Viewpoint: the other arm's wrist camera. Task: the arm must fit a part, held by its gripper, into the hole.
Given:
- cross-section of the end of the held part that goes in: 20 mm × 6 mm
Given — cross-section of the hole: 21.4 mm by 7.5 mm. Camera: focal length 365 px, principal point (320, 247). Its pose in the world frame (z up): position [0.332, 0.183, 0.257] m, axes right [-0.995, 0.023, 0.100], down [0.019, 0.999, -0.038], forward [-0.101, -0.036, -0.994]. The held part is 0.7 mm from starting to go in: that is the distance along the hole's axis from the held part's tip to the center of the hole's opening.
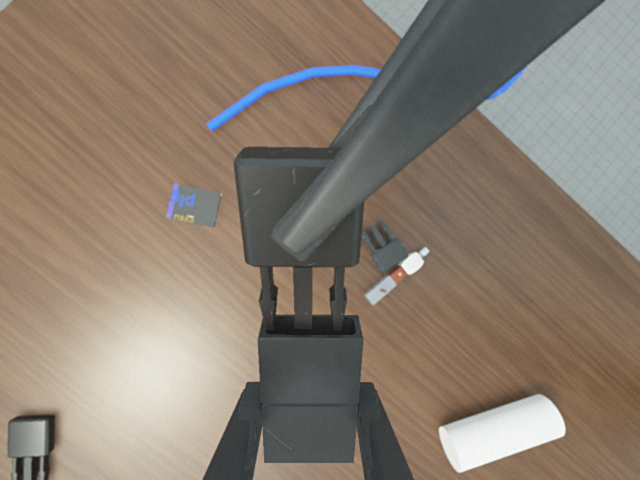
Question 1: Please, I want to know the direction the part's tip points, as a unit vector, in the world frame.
[-0.02, 0.83, -0.56]
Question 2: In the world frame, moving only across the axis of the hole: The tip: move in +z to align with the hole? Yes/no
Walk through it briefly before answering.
Move right ≈ 1.7 mm, along [-1.00, 0.03, 0.07]
Move away from the camera ≈ -0.7 mm, along [-0.07, -0.42, -0.91]
z: 1.7 × 0.07 + -0.7 × -0.91 = 0.8 mm
Answer: Yes
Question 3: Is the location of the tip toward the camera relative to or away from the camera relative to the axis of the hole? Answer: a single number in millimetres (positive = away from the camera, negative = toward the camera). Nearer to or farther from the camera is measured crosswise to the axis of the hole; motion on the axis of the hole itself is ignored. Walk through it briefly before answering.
Tip at (303, 321), hole at (310, 325)
Gap along the axis ≈ 0.7 mm
Pushed straight in, it lands at (303, 323)
Its miss has a component of 1.6 px away from the camera
Scale that way ≈ 2.4 px/mm
Offset = 1.6 / 2.4 = 0.7 mm
Answer: +0.7
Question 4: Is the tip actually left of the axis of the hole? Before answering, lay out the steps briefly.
Tip at (303, 321), hole at (310, 325)
Gap along the axis ≈ 0.7 mm
Pushed straight in, it lands at (303, 323)
Its miss has a component of 7.1 px left
Scale that way ≈ 4.13 px/mm
Offset = 7.1 / 4.13 = 1.7 mm
Answer: Yes
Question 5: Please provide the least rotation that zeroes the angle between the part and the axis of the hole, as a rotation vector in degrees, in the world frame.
[9, -1, -1]
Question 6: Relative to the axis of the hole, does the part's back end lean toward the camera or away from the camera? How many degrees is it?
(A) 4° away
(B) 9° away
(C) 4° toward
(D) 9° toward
D
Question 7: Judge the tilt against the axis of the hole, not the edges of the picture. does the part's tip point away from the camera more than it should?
yes
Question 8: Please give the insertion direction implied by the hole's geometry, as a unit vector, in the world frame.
[0.00, 0.91, -0.42]
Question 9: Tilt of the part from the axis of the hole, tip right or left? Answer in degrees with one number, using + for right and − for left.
+1
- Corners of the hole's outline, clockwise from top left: (268, 316), (353, 317), (356, 335), (264, 334)
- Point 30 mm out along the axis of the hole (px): (312, 205)
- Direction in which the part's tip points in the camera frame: [-0.01, 0.85, 0.53]
